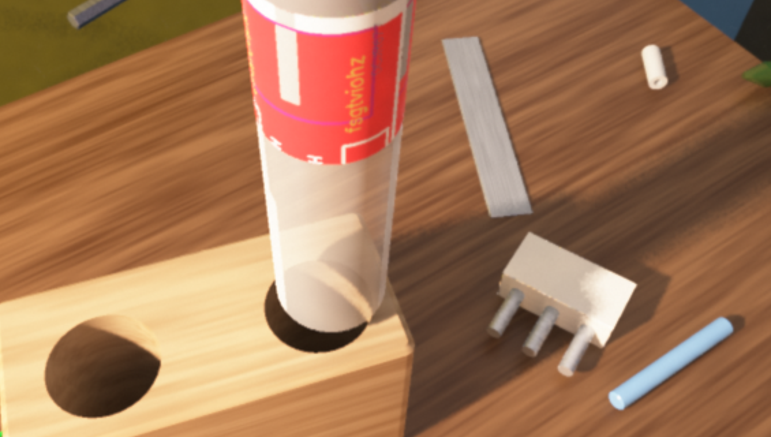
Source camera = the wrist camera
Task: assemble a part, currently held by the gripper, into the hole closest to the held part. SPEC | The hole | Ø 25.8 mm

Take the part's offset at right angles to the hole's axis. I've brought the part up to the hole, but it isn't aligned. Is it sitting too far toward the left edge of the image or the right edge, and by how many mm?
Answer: The right edge, 3.3 mm
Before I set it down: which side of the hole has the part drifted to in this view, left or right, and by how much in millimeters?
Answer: Right, 3.3 millimeters
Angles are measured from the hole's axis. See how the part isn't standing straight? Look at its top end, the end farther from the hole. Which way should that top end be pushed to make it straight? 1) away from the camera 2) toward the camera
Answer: 1
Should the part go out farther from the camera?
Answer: No
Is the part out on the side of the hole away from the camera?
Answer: Yes
